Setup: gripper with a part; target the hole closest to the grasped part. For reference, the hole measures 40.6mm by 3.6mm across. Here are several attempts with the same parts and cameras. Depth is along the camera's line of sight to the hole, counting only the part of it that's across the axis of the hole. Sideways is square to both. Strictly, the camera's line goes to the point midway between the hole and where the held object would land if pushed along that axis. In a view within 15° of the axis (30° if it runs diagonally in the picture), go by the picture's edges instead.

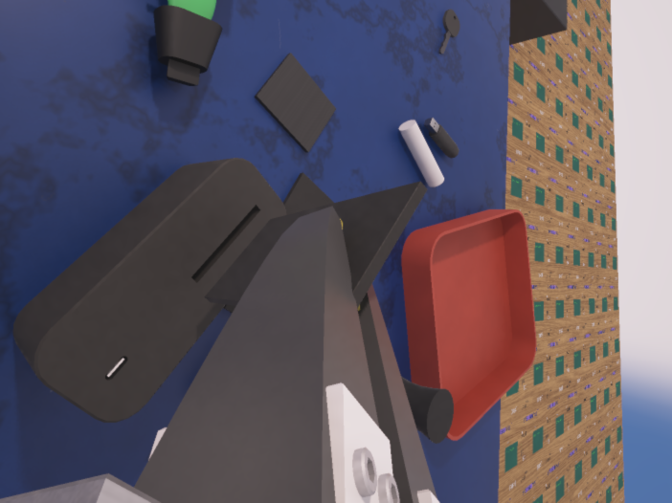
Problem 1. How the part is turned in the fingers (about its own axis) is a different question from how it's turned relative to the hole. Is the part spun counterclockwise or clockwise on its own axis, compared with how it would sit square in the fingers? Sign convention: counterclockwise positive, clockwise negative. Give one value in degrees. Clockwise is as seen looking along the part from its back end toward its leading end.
0
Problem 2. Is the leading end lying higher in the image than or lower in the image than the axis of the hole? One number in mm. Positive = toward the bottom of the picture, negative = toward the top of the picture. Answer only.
5.7
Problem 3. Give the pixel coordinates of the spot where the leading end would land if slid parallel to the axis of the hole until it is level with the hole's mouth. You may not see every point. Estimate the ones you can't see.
(227, 255)

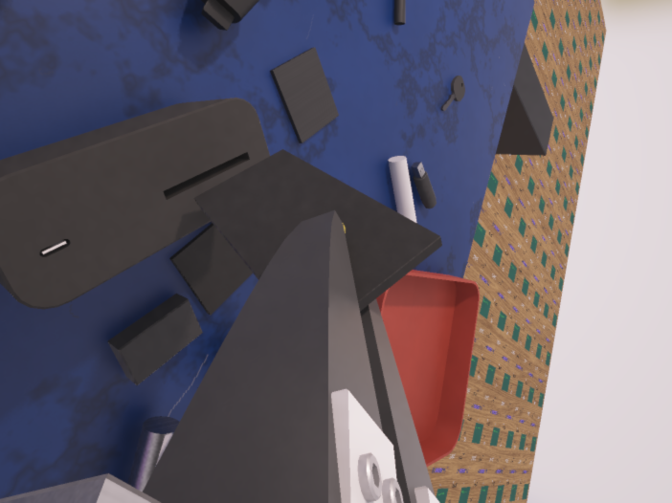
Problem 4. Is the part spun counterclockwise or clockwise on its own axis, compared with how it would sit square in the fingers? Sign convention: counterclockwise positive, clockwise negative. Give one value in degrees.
-9
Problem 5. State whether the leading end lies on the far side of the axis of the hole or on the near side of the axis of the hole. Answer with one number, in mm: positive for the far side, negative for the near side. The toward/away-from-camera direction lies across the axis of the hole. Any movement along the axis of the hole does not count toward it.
6.8
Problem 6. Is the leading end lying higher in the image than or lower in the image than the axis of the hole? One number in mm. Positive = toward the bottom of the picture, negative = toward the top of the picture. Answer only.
-0.8
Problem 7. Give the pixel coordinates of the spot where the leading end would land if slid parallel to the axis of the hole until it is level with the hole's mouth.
(224, 173)

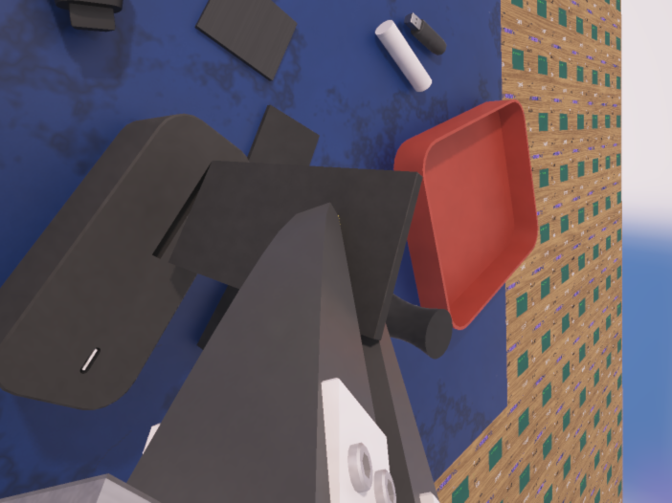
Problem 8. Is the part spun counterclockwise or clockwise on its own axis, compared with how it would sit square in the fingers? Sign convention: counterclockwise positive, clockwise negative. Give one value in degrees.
25
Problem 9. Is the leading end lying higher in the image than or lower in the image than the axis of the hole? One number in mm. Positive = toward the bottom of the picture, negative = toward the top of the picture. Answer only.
0.2
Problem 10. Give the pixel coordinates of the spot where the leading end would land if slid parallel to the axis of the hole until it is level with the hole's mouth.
(186, 209)

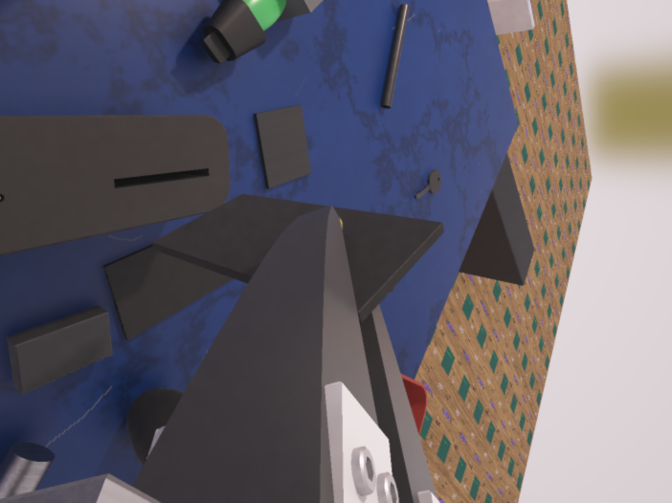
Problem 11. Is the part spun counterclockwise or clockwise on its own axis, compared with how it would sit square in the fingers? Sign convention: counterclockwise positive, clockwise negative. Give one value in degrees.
-19
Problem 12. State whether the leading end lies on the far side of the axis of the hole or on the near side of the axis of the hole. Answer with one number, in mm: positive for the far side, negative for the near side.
3.9
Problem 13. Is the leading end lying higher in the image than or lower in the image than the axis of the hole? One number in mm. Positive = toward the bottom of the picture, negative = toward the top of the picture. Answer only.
13.9
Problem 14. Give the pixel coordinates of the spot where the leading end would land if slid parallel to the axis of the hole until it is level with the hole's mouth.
(166, 211)

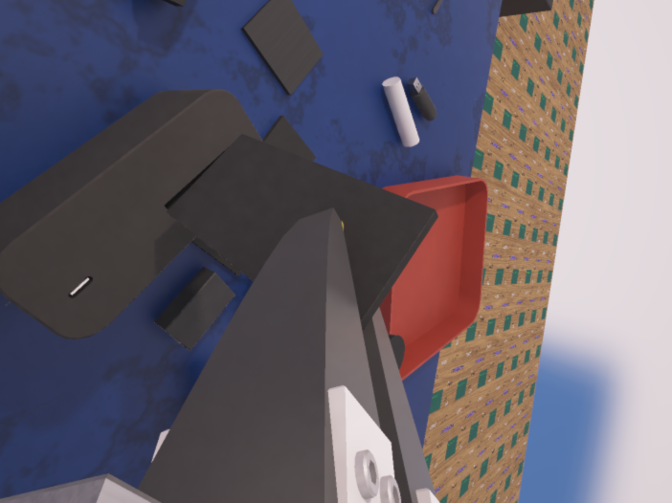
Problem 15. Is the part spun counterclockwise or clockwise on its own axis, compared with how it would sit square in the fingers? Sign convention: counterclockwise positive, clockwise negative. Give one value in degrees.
8
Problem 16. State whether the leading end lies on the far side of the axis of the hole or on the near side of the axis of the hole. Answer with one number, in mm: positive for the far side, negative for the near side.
-7.1
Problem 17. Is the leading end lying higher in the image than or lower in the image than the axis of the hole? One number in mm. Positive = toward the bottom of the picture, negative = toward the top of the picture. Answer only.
-0.4
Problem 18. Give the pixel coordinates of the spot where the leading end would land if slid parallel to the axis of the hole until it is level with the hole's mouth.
(189, 169)

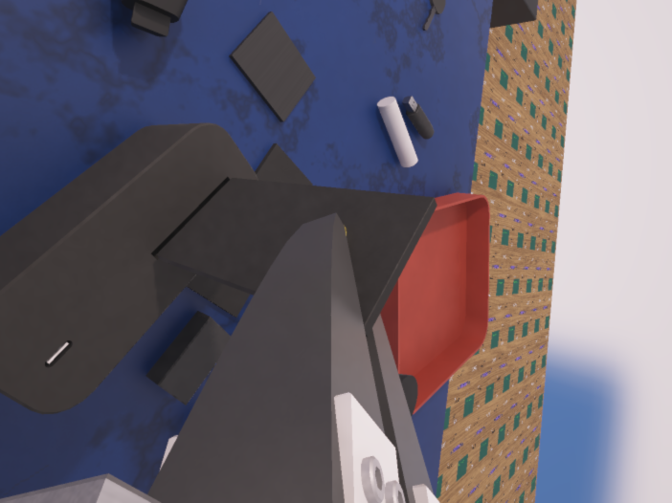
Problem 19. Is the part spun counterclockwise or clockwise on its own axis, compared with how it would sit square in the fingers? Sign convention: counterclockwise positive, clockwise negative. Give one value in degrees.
0
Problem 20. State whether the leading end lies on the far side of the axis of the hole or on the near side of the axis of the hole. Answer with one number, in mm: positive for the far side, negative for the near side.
0.0
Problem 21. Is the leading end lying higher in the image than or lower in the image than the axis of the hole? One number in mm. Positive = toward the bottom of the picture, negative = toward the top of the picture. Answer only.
0.0
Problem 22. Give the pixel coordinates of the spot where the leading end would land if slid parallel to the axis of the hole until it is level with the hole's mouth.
(194, 215)

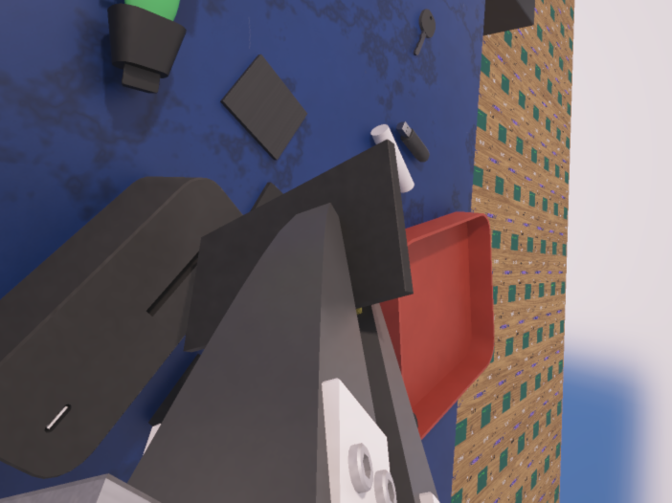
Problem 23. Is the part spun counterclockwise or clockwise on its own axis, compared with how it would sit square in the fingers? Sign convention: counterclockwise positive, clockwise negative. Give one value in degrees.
23
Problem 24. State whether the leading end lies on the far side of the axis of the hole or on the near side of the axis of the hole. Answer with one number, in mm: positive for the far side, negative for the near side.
-2.7
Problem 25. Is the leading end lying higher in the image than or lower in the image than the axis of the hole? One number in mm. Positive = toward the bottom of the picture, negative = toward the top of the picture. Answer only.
6.5
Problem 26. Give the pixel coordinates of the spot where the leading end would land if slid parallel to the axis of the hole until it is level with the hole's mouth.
(175, 283)

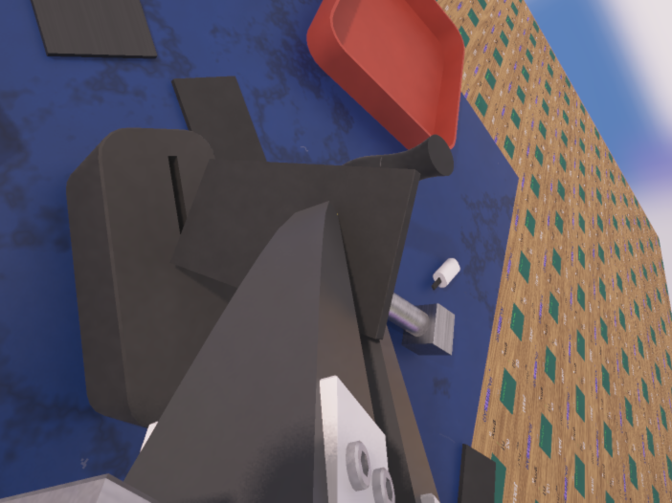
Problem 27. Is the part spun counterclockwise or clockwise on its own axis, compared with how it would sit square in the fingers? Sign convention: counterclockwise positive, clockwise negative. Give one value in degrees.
28
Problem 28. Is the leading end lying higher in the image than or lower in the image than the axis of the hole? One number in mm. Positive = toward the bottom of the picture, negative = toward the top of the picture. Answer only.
3.7
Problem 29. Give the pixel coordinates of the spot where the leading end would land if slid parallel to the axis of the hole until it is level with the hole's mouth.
(184, 214)
